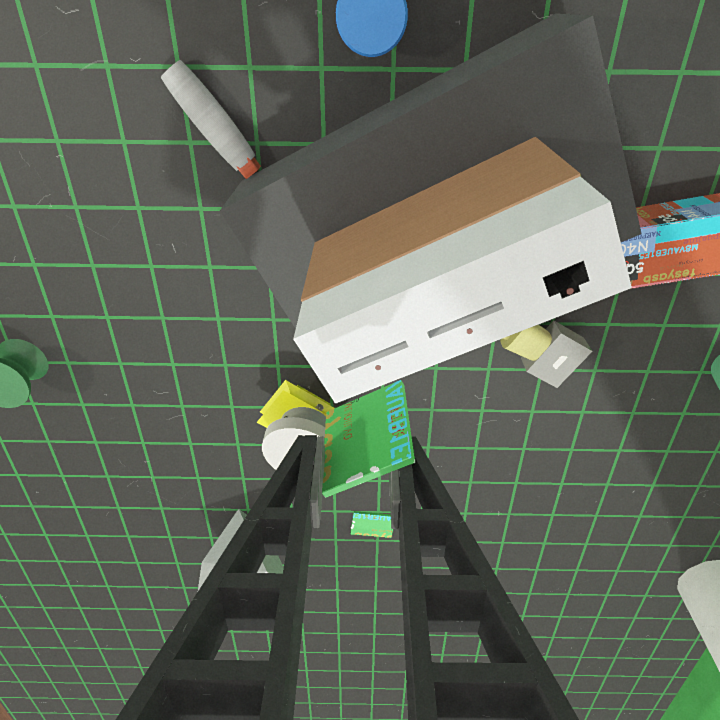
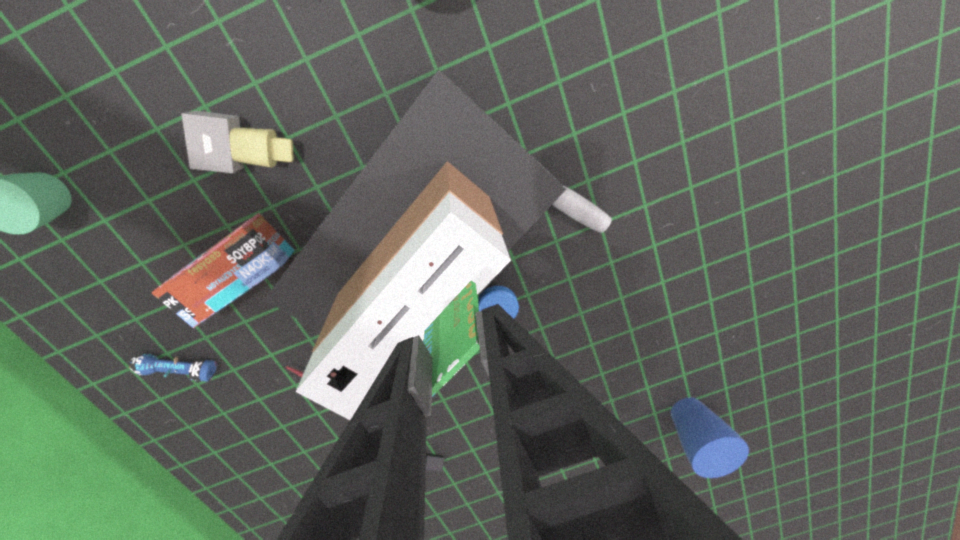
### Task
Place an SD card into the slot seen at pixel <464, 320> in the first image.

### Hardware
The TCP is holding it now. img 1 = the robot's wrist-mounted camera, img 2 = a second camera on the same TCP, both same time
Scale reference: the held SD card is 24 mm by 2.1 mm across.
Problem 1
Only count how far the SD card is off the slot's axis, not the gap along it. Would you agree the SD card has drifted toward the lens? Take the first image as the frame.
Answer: No

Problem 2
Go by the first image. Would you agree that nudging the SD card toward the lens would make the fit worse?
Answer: No

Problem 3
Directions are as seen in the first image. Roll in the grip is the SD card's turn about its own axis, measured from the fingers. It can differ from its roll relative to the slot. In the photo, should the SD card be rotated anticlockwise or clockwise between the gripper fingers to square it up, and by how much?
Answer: It should be rotated 28° clockwise between the fingers.

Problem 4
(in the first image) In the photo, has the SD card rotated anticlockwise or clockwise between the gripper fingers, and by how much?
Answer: It has rotated 28° anticlockwise between the fingers.

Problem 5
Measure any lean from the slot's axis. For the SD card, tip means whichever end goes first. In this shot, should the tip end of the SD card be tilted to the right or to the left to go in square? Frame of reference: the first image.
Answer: It should be tilted to the right.

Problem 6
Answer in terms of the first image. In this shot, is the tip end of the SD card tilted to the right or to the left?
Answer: It's tilted to the left.

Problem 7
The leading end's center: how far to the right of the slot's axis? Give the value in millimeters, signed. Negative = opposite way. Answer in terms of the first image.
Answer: -32.3

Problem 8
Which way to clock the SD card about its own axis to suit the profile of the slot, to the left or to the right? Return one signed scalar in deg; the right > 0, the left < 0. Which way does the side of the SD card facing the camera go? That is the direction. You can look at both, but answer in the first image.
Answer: +1

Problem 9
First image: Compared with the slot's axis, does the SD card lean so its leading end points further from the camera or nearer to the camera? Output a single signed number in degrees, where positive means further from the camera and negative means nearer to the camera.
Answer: +1
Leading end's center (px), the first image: (364, 398)
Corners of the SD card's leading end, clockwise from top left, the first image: (326, 411), (400, 379), (404, 384), (329, 416)
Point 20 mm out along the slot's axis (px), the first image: (474, 354)
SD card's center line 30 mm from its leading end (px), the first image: (367, 472)
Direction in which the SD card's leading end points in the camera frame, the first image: [-0.02, -0.53, 0.84]
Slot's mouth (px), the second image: (388, 327)
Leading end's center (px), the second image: (449, 307)
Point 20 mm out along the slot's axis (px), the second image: (382, 359)
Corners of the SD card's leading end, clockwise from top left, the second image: (470, 279), (476, 283), (429, 333), (424, 330)
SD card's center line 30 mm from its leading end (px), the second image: (449, 370)
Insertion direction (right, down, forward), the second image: [-0.08, -0.43, 0.90]
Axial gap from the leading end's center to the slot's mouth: 24.8 mm
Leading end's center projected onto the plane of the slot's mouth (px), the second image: (448, 272)
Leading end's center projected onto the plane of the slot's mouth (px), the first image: (365, 352)

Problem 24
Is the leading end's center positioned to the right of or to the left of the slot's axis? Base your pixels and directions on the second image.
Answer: Right
